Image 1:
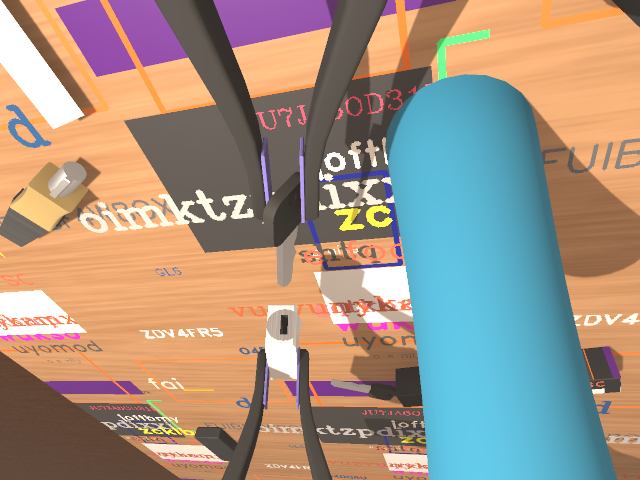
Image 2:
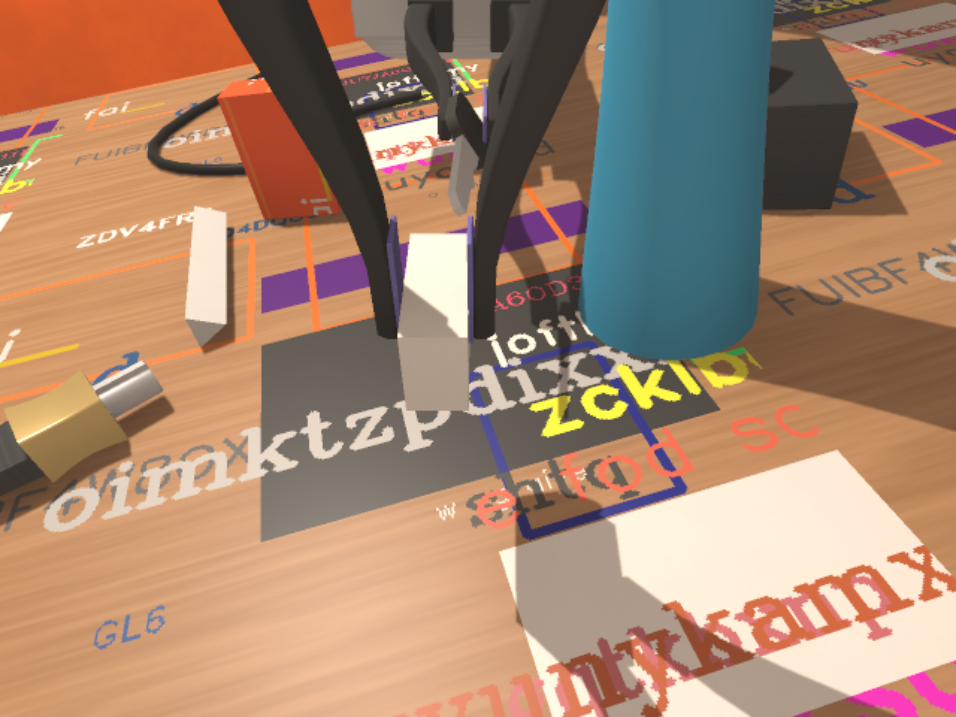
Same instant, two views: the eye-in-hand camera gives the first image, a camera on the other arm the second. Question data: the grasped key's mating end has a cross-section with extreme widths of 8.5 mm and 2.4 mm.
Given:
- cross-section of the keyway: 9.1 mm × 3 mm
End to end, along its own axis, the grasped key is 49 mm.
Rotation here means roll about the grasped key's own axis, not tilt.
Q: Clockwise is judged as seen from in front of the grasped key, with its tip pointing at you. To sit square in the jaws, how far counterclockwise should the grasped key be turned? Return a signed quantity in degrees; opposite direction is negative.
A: -32
